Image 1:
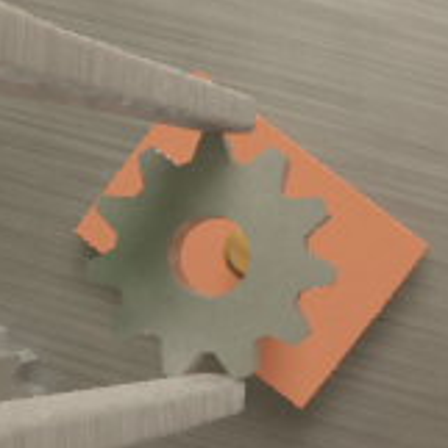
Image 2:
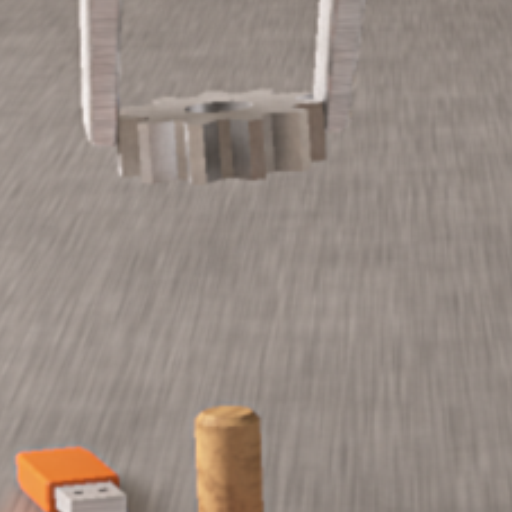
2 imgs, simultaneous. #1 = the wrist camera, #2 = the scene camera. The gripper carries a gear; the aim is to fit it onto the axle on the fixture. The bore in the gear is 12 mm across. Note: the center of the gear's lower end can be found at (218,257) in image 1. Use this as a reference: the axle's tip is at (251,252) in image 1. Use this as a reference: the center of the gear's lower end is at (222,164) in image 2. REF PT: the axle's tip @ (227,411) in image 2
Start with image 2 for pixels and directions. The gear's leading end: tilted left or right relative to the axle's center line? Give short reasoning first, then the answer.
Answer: Leading end at (222,164)
10 mm back along its center line: (218,108)
If it were straight, that would be at (220,108)
The difference has a component of 2.0 px left
At about 5.71 px/mm, that's 2.0 / 5.71 = 0.4 mm
Its rear end leans asin(0.4 / 10) = 2° that way, so its leading end points right
=> right
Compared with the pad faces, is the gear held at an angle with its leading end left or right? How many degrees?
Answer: right, 2°
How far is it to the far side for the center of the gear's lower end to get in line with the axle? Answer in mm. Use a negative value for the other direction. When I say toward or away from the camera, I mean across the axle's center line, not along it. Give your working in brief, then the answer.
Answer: Leading end at (222,164), axle at (227,411)
Gap along the axis ≈ 44.8 mm
Pushed straight on, it lands at (231,412)
Its miss has a component of 0.7 px to the near side
Scale that way ≈ 1.27 px/mm
Offset = 0.7 / 1.27 = 0.6 mm
=> 0.6
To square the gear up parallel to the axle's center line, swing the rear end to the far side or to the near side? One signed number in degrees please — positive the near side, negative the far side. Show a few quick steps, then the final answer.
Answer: If it were straight, the gear would be seen about 81° from end-on
It's seen about 80° from end-on
Its rear end leans 81 - 80 = 1° to the near side, so its leading end points to the far side
=> -1
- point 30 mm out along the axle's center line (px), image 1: (234,253)
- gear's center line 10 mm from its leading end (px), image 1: (209,255)
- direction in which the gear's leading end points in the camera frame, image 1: [0.10, 0.03, 0.99]
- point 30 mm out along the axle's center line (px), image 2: (221,246)
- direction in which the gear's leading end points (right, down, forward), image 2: [0.09, 0.98, 0.20]
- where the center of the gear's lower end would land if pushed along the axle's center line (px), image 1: (248,254)
